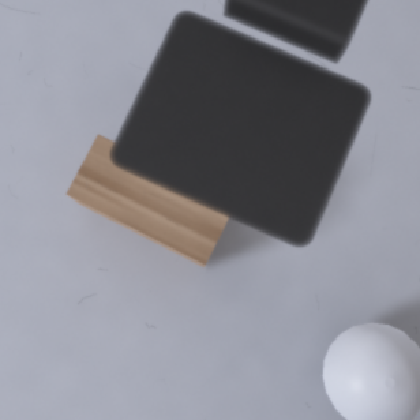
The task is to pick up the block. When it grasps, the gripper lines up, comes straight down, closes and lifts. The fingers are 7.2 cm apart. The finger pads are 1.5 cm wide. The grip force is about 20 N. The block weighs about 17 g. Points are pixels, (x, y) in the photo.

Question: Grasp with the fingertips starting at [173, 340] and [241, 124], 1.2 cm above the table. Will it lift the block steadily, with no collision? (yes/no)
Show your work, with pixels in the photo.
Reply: Way in: clear.
The fingers overlap it by 1.6 cm from their tips.
Width at the pads: 2.1 cm
Once gripped, the pads press on it head-on.
Weight: about 17 g
Center of mass: [153, 203], 2.0 cm horizontally from the middle of where it's gripped
The pads can hold that.
Answer: yes
